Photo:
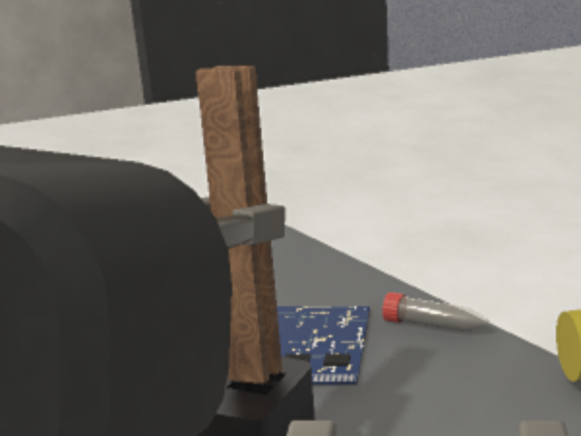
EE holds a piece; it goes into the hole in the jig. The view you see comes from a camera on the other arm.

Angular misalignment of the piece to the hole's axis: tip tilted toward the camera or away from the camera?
Toward

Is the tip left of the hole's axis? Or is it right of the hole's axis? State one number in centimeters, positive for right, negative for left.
-0.01

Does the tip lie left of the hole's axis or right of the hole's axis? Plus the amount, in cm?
Left, 0.01 cm

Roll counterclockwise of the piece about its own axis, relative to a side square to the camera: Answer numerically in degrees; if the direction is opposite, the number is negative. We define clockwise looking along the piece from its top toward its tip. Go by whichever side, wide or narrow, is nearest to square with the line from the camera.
-31

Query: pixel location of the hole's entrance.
[256, 380]

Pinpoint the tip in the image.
[256, 376]

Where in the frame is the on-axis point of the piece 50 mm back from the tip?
[238, 200]

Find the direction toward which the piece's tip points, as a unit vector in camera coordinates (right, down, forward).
[0.04, 0.95, 0.30]

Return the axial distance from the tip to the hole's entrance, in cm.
0.13 cm

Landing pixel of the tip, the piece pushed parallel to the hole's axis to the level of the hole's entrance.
[256, 380]

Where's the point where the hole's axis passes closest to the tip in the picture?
[256, 376]
